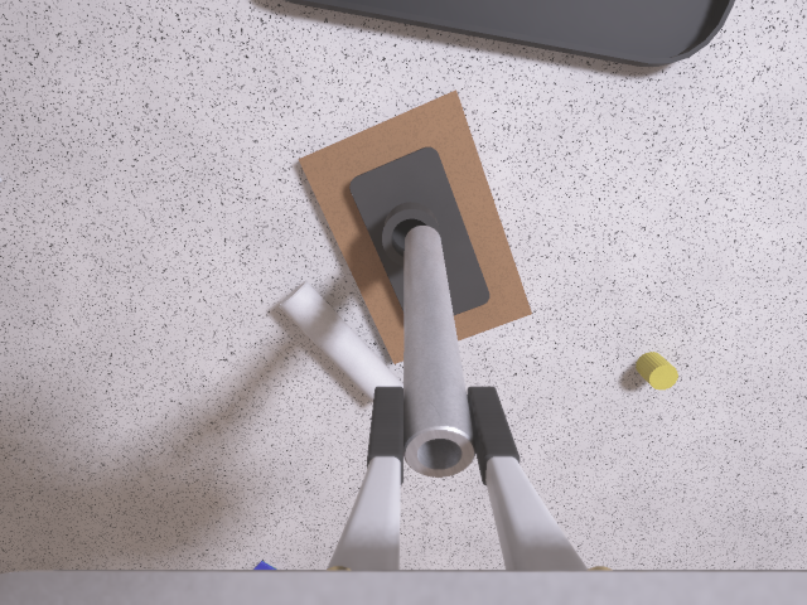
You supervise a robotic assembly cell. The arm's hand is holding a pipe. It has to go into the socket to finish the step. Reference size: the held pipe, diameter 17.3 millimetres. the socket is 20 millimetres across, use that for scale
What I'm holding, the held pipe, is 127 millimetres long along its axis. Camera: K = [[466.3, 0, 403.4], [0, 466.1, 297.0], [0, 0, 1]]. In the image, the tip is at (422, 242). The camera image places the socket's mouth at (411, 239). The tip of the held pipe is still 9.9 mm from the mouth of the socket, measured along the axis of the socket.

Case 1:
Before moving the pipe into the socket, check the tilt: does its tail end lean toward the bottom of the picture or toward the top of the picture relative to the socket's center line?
Down

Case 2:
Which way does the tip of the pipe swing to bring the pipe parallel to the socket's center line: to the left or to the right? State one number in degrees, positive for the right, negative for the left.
-0.2

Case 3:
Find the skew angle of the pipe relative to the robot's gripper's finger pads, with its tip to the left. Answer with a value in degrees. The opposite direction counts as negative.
-0.2

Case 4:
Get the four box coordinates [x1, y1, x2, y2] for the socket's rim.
[391, 218, 431, 258]

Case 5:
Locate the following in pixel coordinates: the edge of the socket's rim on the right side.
(431, 239)

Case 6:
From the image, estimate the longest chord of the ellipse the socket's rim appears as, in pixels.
41 px

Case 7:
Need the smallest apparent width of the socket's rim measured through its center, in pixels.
39 px

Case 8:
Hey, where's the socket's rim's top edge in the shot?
(411, 218)

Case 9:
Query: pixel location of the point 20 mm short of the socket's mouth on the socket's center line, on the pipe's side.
(412, 249)

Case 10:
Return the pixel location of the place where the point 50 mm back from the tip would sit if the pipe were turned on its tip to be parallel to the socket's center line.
(427, 274)

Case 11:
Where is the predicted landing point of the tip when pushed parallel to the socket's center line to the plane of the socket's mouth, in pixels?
(422, 238)
